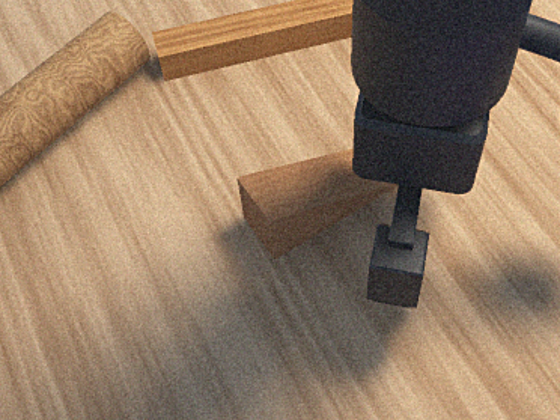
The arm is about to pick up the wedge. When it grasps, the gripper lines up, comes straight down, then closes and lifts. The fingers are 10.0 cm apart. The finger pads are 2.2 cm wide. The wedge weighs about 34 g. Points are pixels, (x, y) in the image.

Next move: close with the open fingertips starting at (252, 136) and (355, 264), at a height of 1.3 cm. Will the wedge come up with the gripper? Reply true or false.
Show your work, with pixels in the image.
Way in: clear.
The fingers overlap it by 1.9 cm from their tips.
Width at the pads: 3.1 cm
Once gripped, the pads press on it head-on.
Weight: about 34 g
Center of mass: (303, 198), 0.1 cm horizontally from the middle of where it's gripped
The pads can hold that.
Answer: true
